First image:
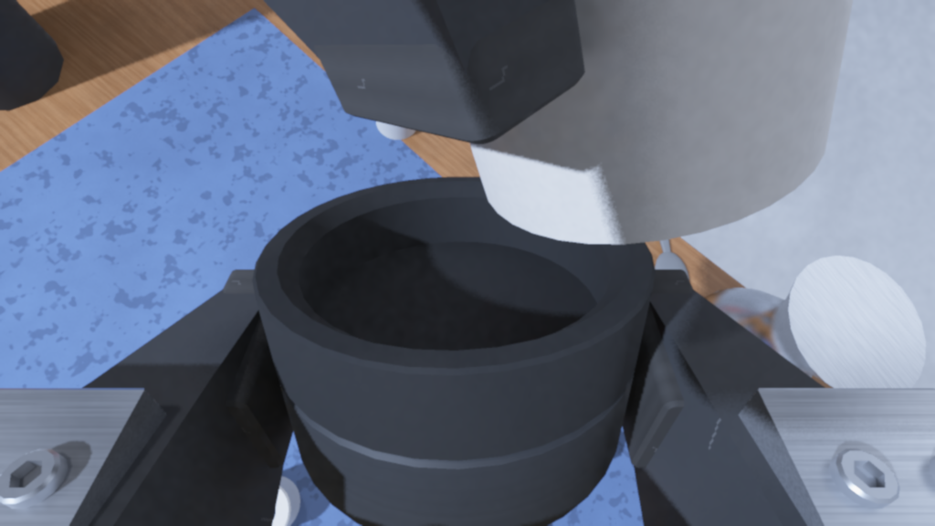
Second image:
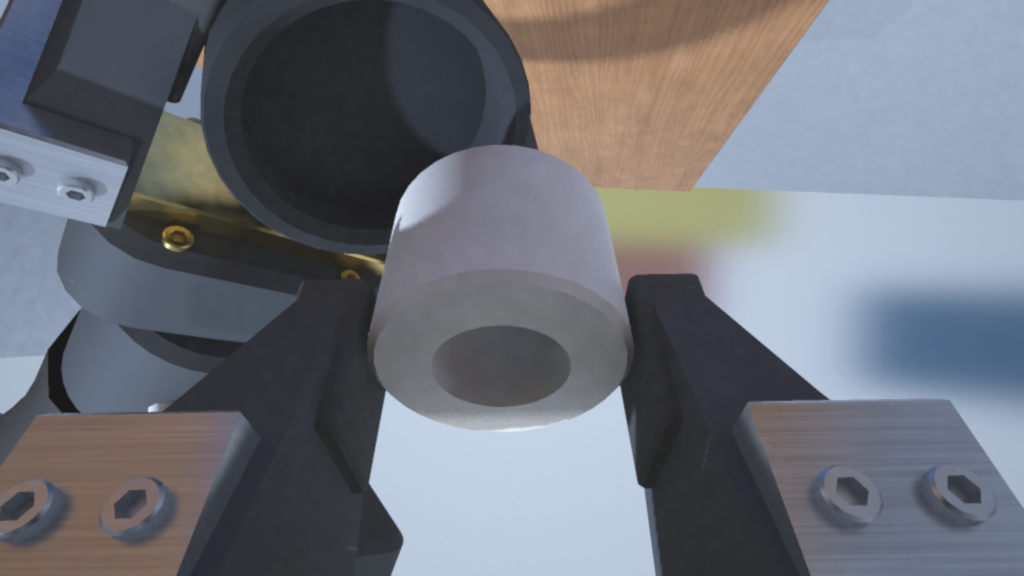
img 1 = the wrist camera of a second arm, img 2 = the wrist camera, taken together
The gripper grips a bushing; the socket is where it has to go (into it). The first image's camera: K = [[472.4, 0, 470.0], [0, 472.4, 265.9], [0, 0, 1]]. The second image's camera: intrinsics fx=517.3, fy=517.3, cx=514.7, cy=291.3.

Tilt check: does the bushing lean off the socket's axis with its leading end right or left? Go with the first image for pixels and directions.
right
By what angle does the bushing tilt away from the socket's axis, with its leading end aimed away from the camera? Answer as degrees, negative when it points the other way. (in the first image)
+11
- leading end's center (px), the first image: (634, 144)
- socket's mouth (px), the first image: (455, 239)
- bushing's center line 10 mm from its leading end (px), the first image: (625, 53)
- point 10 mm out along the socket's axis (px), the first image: (453, 162)
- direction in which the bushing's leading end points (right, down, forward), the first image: [0.29, 0.74, 0.60]
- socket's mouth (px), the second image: (384, 141)
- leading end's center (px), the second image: (501, 238)
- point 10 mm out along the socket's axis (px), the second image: (396, 180)
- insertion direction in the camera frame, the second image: [-0.33, -0.73, 0.60]
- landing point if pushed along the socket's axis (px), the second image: (480, 192)
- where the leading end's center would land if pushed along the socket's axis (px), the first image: (617, 243)
